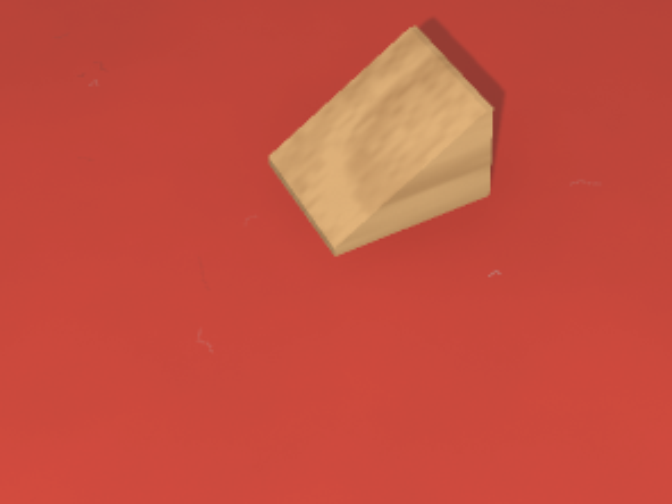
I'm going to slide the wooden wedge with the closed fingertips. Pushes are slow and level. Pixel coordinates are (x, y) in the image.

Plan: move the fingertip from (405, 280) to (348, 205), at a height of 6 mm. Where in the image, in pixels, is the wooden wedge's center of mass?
(398, 142)

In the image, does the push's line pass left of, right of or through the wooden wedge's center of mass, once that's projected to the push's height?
Left of it

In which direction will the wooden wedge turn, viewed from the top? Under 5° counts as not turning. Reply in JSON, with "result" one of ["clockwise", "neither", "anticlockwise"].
{"result": "clockwise"}
